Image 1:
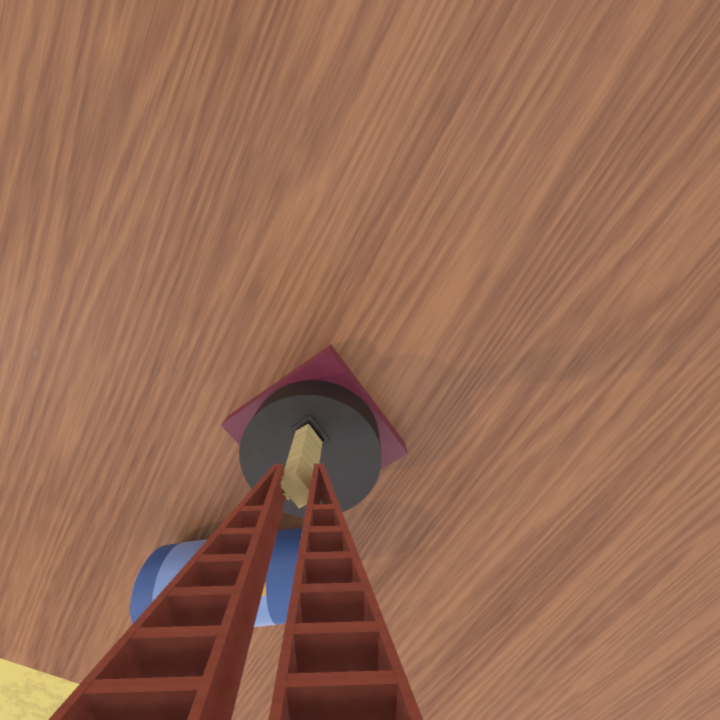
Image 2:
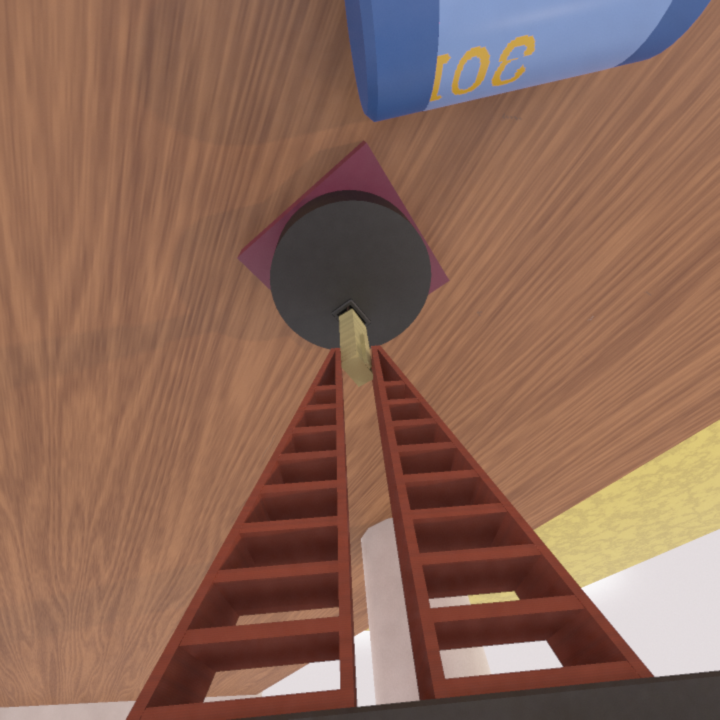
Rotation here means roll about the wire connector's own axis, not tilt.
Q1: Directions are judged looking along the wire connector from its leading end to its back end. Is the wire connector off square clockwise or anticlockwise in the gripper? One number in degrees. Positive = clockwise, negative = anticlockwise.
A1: 31.0
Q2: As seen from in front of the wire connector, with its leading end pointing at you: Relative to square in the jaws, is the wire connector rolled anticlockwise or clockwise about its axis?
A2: Clockwise
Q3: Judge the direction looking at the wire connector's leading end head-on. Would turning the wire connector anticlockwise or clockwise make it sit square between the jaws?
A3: Anticlockwise
